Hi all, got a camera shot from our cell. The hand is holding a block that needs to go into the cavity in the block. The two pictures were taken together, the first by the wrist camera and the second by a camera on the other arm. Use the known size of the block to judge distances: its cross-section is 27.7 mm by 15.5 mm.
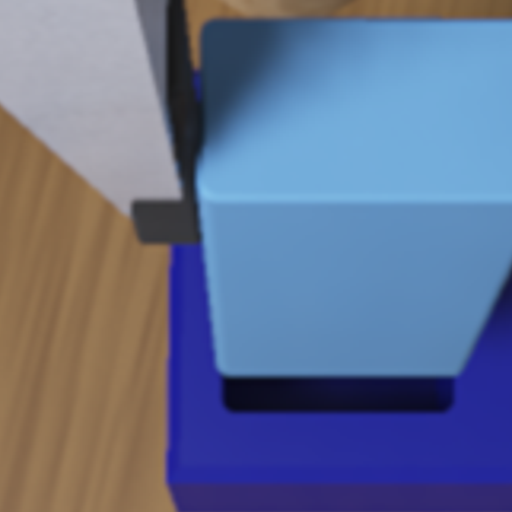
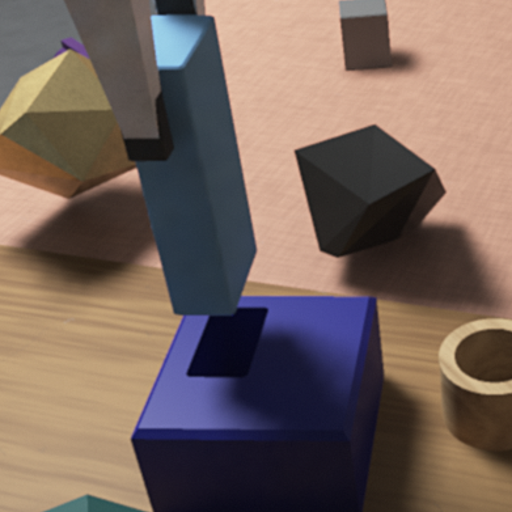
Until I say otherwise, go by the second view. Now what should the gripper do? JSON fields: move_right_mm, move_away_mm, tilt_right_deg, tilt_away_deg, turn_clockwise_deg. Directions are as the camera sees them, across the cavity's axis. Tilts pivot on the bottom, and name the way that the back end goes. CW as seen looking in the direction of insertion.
{"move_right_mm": -0.3, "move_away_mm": -0.2, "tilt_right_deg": 0, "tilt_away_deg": 0, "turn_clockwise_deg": 0}

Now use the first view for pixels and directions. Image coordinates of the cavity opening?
(337, 347)

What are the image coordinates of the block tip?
(340, 308)

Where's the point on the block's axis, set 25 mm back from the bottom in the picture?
(349, 248)

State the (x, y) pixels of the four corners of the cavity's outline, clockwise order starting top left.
(222, 283), (452, 283), (455, 413), (221, 413)

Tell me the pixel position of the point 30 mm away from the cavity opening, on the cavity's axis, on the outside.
(346, 287)

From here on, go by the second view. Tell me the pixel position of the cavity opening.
(228, 340)

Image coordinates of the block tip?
(217, 281)

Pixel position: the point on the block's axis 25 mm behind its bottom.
(199, 200)

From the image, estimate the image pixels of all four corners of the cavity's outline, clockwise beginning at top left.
(212, 306), (269, 307), (246, 377), (184, 377)

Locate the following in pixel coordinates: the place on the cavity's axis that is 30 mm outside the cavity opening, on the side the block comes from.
(209, 249)

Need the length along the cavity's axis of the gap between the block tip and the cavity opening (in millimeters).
20 mm

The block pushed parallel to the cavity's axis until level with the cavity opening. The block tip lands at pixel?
(229, 339)

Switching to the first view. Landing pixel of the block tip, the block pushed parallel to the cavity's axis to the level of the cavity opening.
(335, 346)
